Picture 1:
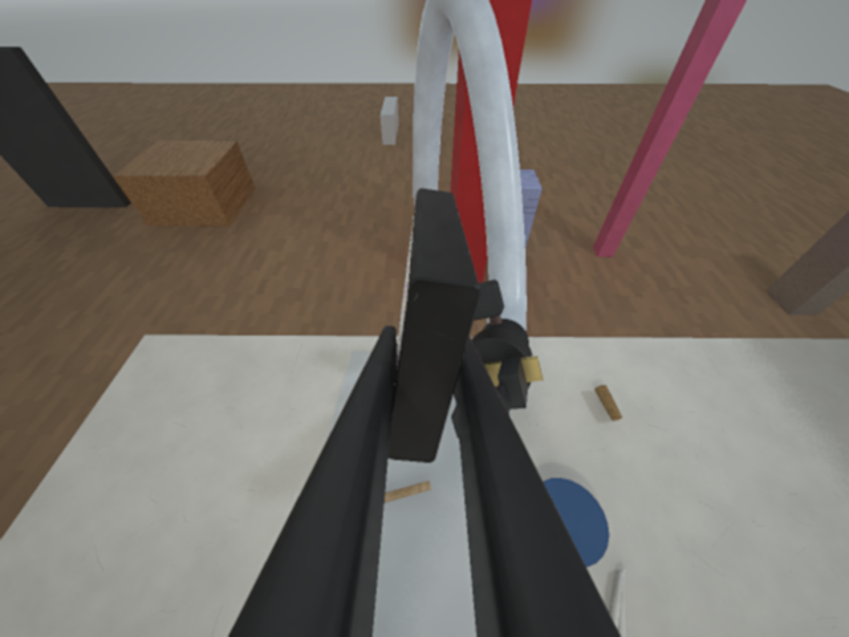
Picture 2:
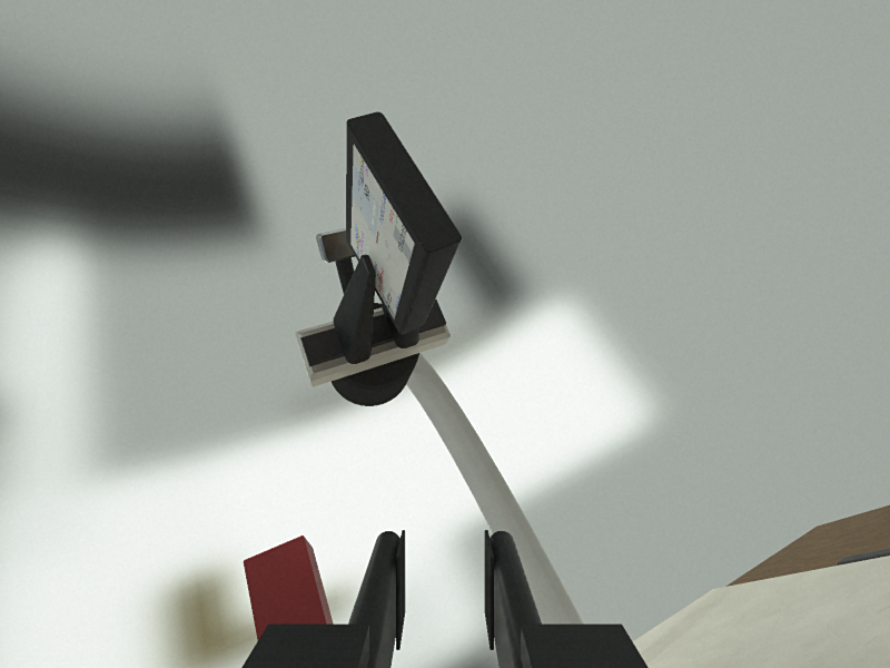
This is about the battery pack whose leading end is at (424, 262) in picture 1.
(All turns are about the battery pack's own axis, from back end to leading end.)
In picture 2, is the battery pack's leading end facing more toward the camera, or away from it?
Toward
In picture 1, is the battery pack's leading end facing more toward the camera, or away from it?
Away
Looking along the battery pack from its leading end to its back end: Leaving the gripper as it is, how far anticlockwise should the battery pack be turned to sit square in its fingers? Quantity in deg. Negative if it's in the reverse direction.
-8
